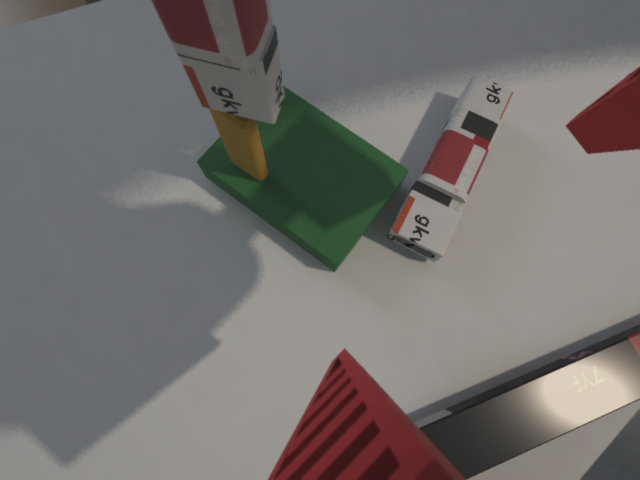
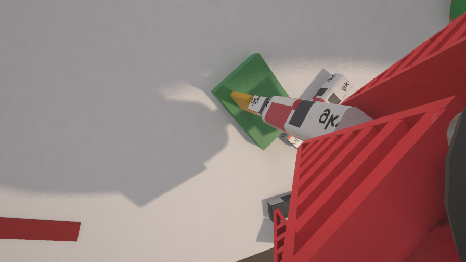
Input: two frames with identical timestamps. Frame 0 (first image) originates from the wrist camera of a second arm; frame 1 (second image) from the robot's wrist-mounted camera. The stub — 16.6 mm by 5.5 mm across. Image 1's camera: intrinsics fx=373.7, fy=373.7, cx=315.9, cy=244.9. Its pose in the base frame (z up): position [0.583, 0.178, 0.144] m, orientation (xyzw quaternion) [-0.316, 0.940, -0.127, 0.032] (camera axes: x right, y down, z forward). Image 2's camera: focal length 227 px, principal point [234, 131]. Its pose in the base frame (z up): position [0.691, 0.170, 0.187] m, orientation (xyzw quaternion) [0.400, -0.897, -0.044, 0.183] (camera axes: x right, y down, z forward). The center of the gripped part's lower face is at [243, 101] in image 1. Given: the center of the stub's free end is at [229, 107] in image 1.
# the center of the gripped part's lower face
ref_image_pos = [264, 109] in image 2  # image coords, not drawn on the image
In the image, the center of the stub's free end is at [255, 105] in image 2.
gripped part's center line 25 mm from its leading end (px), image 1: [221, 24]
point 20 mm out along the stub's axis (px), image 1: [212, 54]
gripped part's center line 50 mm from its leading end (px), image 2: [310, 123]
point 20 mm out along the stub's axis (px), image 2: [268, 110]
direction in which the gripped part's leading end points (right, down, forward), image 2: [-0.27, -0.21, 0.94]
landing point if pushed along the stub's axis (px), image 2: [261, 108]
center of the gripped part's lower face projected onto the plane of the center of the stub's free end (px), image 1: [246, 110]

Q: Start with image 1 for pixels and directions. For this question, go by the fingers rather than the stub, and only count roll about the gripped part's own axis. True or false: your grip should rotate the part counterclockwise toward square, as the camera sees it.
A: False

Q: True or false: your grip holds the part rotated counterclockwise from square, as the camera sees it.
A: True

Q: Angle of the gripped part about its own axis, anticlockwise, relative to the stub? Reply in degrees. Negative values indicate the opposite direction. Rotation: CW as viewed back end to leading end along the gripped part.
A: 21

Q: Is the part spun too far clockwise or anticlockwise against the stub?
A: anticlockwise

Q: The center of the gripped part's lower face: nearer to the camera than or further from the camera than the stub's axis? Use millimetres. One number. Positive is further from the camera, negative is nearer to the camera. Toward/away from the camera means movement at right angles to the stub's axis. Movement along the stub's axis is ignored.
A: -2.2

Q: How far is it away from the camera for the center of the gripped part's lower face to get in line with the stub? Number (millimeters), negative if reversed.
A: 2.2

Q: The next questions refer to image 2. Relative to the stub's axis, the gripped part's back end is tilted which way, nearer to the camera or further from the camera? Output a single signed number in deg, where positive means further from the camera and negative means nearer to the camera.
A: -1
